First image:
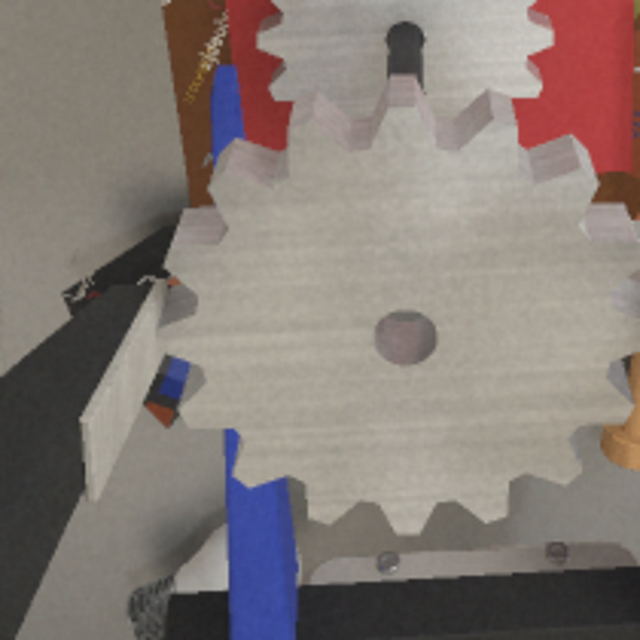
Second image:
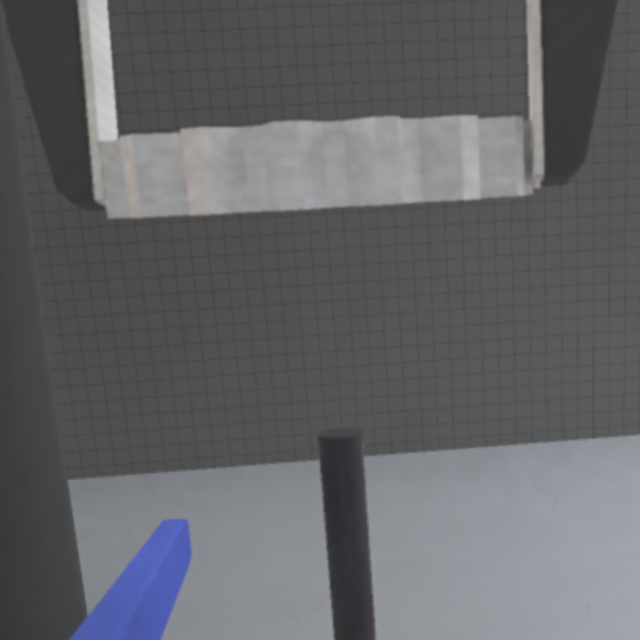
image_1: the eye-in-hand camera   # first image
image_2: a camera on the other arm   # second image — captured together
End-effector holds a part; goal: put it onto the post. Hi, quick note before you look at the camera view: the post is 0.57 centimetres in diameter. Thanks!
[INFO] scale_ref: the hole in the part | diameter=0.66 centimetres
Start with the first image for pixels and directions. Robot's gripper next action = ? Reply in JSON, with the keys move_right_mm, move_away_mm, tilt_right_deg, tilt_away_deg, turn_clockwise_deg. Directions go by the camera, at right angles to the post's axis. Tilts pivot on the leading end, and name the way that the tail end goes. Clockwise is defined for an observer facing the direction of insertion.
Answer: {"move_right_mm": 0.0, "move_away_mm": 0.0, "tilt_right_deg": 0, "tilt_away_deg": 0, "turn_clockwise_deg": 0}

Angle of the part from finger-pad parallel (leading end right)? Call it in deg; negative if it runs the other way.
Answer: 0.0

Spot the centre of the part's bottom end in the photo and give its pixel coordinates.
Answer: [405, 295]

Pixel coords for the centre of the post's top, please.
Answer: [405, 181]

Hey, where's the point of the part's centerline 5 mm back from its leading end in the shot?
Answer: [405, 321]

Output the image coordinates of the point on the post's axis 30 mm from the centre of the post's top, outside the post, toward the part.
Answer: [405, 306]

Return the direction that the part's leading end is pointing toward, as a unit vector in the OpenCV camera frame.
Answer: [0.00, -0.40, 0.92]

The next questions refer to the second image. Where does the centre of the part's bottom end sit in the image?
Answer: [322, 205]

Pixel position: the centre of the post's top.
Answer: [339, 432]

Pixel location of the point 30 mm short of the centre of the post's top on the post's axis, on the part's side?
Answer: [321, 186]

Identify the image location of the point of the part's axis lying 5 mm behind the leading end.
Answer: [319, 161]

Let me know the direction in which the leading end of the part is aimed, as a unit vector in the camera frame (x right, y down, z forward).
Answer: [0.05, 0.95, 0.31]

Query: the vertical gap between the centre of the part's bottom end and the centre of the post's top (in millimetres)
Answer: 27.7 mm

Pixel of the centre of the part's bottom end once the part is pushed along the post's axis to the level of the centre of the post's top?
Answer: [339, 432]

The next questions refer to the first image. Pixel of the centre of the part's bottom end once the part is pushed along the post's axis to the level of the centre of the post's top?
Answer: [405, 181]
